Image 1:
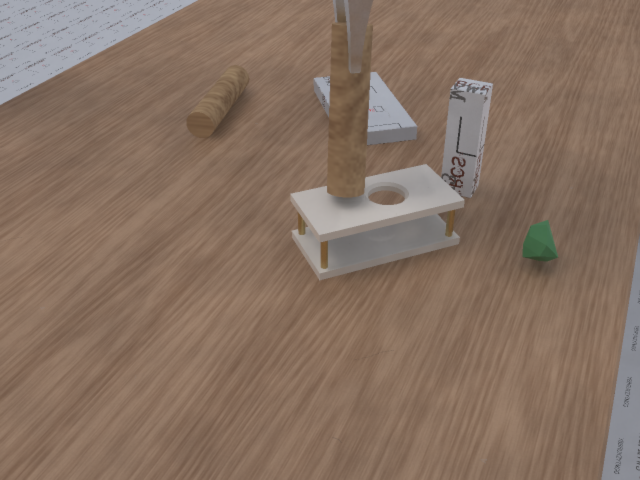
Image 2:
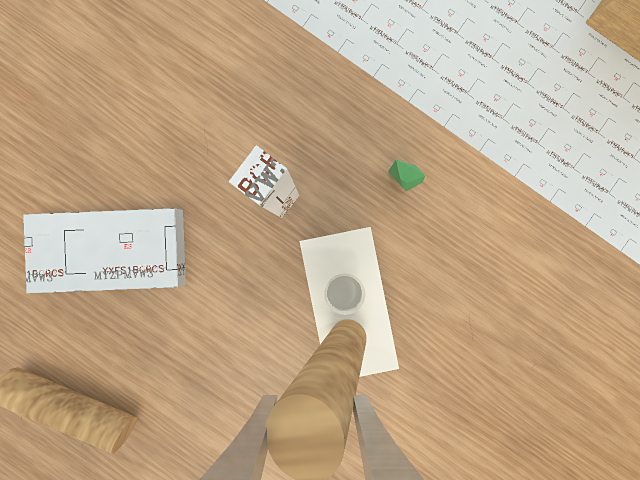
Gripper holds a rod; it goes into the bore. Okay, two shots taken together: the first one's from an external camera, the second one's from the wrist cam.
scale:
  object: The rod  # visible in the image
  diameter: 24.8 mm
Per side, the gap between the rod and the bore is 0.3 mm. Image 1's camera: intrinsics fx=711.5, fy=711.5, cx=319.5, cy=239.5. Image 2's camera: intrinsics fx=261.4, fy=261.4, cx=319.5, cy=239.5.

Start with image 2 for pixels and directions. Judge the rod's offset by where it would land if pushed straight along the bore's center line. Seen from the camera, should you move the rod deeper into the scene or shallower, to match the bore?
Shallower
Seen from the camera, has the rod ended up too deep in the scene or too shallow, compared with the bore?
Too deep
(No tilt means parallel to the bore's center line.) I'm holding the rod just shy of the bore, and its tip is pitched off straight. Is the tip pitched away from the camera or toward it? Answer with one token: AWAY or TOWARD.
AWAY
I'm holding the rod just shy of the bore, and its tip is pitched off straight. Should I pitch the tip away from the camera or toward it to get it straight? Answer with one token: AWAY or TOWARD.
TOWARD
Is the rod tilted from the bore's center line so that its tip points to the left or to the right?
right
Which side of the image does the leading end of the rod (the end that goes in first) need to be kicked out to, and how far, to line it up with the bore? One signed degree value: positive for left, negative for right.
11.2°
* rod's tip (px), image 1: [345, 191]
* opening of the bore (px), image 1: [386, 193]
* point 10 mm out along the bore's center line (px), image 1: [387, 180]
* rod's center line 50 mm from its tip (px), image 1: [348, 115]
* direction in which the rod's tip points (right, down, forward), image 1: [-0.03, 0.93, 0.37]
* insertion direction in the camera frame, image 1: [0.01, 0.81, 0.58]
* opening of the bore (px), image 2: [344, 294]
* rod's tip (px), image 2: [348, 337]
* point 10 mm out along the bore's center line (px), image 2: [346, 297]
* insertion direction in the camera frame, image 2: [0.00, 0.00, 1.00]
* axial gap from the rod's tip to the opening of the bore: 6.0 mm
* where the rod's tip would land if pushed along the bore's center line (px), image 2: [347, 334]
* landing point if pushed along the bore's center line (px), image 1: [345, 199]
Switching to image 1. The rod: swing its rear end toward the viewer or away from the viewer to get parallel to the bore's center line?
toward
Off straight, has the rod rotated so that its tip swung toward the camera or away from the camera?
Toward the camera
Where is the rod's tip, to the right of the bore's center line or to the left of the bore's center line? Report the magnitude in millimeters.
left, 27.3 mm
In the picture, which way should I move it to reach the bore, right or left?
right
